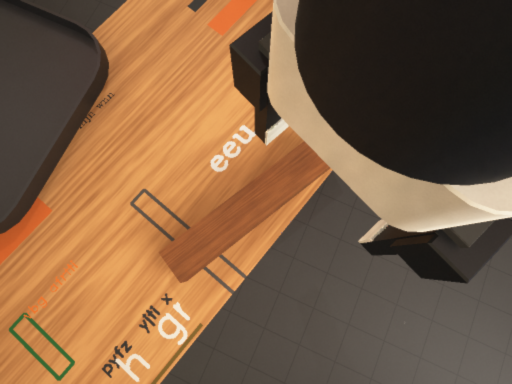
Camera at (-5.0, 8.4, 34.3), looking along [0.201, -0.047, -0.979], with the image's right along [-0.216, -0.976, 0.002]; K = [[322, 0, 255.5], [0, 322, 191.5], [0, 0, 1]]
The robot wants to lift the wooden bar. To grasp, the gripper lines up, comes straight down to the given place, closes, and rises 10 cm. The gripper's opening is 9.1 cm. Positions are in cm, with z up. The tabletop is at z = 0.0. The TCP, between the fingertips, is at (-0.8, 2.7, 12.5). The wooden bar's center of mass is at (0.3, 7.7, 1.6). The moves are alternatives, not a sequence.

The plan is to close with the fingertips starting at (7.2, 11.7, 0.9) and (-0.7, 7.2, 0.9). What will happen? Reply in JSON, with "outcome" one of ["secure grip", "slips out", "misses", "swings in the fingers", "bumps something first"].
{"outcome": "bumps something first"}

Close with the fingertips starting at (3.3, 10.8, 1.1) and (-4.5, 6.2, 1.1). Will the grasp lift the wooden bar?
Yes.

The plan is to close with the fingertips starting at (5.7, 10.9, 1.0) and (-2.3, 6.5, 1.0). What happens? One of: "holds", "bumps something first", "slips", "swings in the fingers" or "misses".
holds

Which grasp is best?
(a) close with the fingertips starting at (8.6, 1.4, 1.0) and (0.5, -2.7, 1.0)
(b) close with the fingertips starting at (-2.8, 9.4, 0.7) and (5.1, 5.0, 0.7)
(a)

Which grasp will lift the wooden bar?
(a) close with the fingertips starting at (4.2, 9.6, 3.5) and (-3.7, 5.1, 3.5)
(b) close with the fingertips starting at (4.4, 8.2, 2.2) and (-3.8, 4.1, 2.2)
(b)

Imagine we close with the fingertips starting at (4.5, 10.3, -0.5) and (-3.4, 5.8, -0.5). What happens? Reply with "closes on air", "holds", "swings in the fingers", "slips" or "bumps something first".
bumps something first

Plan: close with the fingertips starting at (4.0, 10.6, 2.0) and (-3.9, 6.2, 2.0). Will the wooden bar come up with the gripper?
Yes

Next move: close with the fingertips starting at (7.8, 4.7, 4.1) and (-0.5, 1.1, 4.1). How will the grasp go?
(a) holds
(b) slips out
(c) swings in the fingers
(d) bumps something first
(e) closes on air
e
